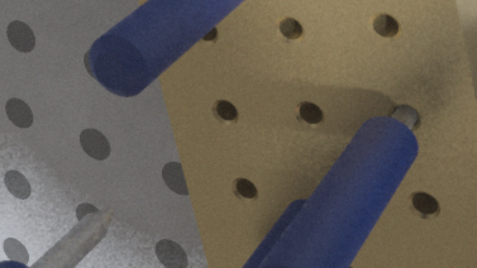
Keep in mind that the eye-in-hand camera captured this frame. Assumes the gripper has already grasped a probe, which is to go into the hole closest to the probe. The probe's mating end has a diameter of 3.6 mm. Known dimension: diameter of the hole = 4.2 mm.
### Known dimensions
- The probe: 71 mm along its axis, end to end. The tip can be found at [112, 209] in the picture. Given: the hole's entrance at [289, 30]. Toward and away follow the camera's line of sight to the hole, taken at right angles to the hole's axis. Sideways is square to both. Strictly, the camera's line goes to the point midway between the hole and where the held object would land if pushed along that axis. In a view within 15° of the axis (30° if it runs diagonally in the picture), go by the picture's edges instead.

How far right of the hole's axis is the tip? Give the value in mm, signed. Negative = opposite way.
0.0
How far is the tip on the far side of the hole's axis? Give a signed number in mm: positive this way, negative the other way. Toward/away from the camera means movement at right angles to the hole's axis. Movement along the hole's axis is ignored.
0.0
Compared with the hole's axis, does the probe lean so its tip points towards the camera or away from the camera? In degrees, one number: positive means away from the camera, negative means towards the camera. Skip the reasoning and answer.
9.4
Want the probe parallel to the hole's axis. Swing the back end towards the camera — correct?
no
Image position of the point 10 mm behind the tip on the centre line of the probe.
[78, 241]
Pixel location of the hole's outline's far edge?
[282, 37]
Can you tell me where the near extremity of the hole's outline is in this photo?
[296, 22]
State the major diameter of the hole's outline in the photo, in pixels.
25
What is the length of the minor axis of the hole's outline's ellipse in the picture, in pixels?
20
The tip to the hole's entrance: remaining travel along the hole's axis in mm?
63.0 mm
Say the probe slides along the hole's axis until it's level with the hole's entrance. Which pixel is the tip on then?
[289, 29]
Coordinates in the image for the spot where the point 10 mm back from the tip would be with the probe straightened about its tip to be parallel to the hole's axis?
[73, 249]
